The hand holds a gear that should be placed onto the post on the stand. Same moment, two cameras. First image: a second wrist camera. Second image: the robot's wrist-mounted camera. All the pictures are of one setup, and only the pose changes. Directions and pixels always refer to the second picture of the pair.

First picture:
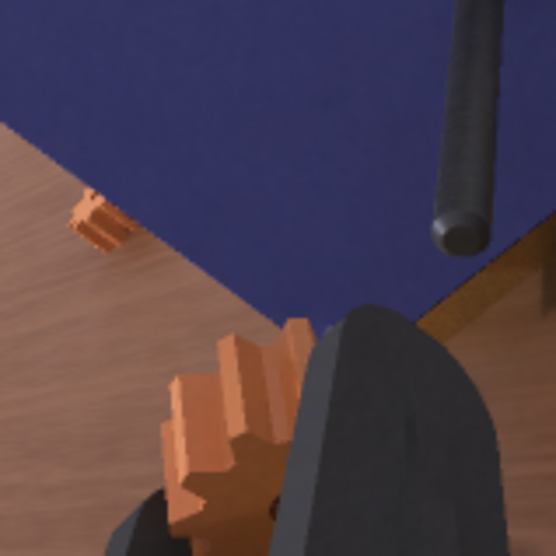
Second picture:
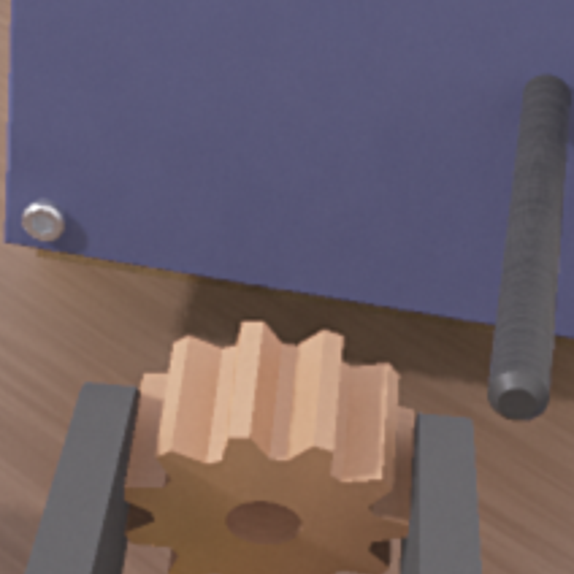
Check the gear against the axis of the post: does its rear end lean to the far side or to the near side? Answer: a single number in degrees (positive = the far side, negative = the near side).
14
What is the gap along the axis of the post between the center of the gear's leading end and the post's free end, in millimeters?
8.4 mm

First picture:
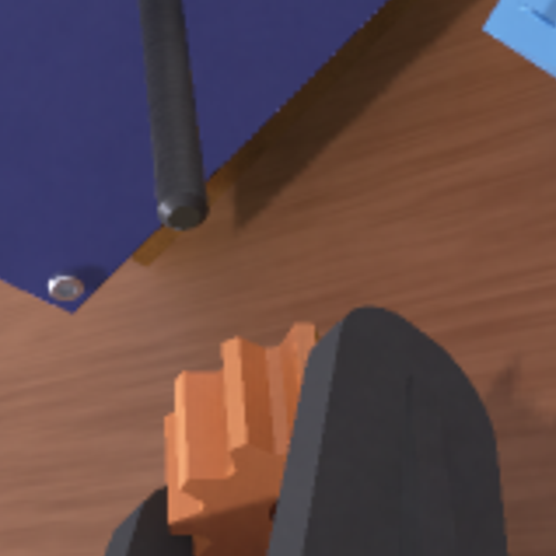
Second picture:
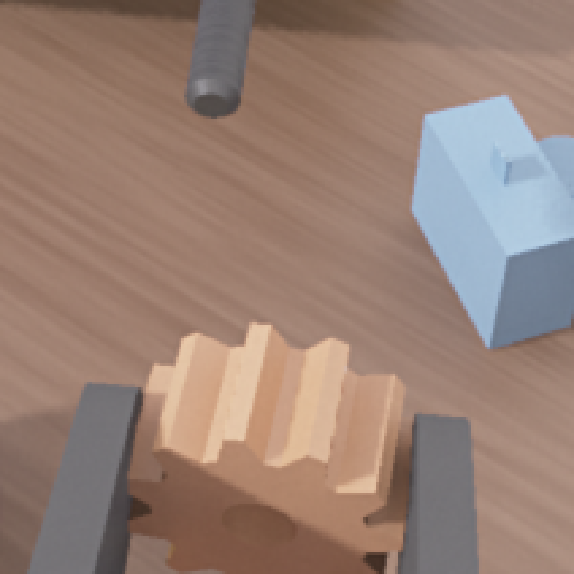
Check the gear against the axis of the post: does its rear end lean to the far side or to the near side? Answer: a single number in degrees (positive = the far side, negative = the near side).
2
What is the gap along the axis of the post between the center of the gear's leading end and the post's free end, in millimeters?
34.0 mm
